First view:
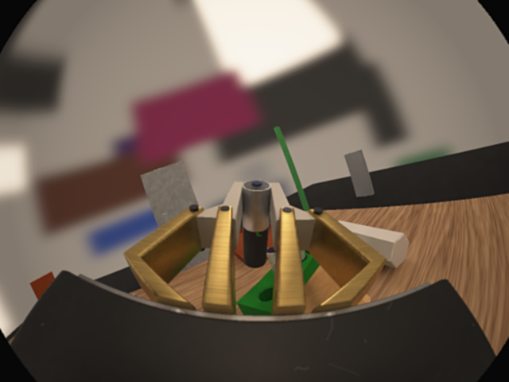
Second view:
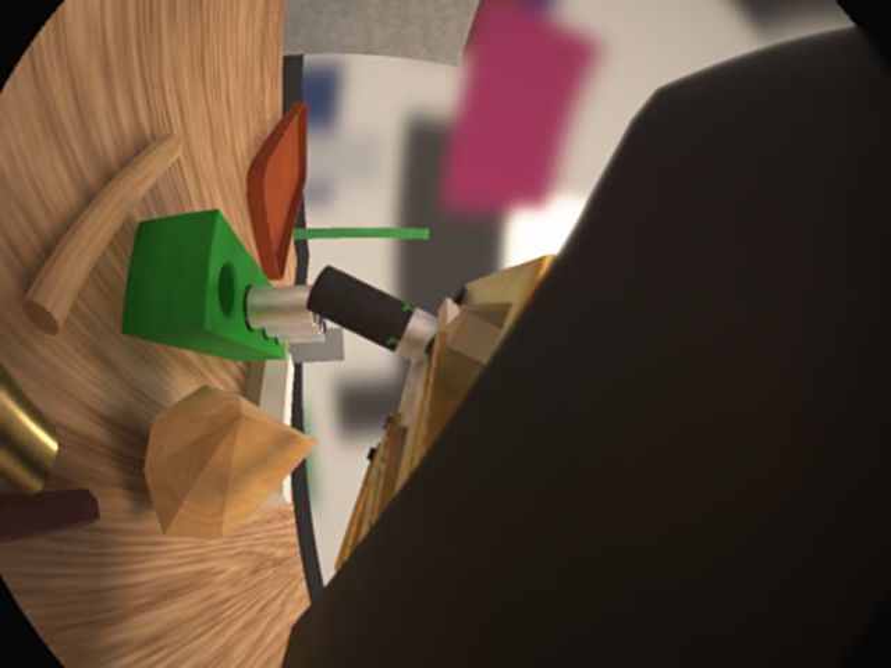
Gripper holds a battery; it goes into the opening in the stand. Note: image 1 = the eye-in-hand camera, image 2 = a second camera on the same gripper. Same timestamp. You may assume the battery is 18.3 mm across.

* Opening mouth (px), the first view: [268, 293]
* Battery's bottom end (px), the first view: [254, 260]
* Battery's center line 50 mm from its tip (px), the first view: [256, 206]
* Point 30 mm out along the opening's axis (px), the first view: [256, 266]
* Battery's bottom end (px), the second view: [318, 287]
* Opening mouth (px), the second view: [228, 290]
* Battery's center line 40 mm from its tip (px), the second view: [415, 335]
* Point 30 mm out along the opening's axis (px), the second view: [304, 286]
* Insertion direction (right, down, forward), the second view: [-0.95, 0.04, -0.31]
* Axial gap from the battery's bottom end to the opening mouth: 35.1 mm
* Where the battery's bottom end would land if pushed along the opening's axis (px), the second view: [229, 292]
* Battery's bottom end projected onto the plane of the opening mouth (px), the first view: [269, 292]

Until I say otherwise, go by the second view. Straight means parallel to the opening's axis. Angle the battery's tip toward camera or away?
toward

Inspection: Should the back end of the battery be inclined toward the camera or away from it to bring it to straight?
The back end should be inclined 11° away from the camera.

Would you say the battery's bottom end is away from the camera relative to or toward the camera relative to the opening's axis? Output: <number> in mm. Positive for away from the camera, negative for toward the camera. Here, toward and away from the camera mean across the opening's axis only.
0.9

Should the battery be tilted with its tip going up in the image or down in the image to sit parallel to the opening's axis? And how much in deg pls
Down, 27°

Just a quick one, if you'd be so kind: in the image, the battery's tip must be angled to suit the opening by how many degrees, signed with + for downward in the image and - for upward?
+27°
